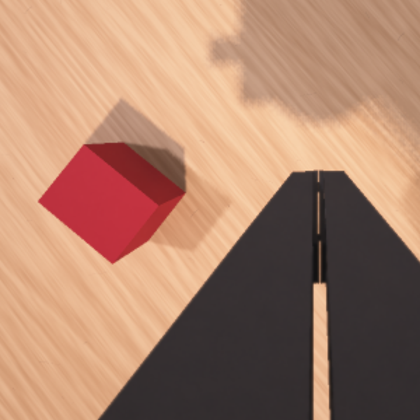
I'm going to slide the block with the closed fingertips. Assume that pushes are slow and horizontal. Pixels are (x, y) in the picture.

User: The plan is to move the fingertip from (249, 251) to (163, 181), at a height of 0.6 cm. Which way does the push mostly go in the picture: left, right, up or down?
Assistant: left

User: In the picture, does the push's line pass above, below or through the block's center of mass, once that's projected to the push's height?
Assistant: Above it

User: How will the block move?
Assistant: It slides, and turns counterclockwise by about 20° (seen from above).
